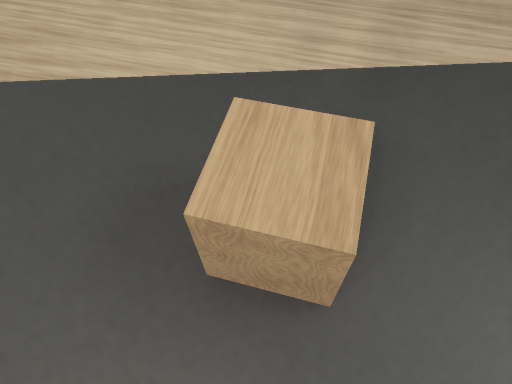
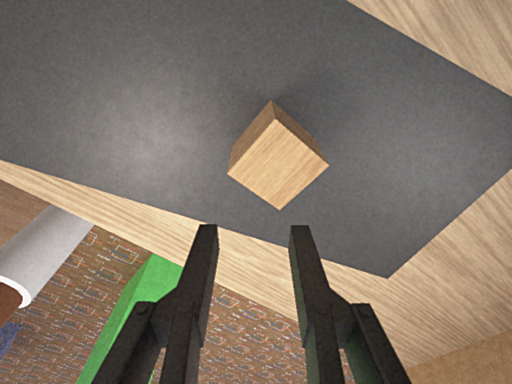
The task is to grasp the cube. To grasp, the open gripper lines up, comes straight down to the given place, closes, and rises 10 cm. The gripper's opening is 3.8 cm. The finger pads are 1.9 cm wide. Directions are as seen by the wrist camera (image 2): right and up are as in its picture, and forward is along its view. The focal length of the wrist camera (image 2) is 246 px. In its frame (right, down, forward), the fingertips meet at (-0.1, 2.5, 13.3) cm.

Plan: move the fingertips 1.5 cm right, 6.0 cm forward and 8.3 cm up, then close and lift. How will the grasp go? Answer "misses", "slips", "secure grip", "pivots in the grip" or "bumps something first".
slips

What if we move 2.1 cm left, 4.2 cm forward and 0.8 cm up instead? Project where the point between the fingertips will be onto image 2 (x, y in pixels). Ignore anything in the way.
(224, 215)

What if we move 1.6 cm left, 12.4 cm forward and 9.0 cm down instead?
(239, 302)

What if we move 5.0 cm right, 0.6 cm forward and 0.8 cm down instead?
(342, 250)

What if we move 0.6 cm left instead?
(242, 238)
